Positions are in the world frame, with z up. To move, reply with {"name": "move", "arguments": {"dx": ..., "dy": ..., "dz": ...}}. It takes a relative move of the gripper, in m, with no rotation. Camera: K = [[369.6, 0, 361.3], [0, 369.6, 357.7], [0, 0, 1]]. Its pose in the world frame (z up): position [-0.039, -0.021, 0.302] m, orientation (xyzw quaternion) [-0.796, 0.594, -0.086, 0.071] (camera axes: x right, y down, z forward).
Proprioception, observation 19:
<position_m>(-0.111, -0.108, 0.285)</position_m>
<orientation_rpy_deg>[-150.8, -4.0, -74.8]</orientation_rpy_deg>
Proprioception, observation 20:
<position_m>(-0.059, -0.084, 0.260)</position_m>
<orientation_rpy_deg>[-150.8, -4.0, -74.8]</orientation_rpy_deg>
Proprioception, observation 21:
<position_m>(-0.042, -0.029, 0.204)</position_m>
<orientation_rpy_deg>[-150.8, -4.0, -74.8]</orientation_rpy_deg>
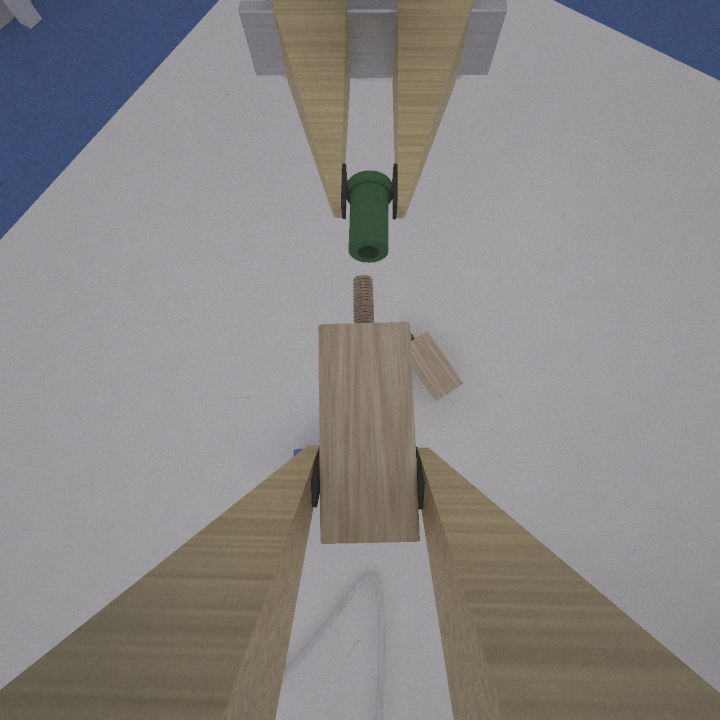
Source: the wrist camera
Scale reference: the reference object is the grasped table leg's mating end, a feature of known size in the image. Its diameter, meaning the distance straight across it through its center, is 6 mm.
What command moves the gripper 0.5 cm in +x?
{"name": "move", "arguments": {"dx": 0.005, "dy": 0.000, "dz": 0.000}}
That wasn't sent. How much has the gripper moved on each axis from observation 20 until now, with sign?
(0.017, 0.055, -0.056)
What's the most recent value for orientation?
[-150.8, -4.0, -74.8]
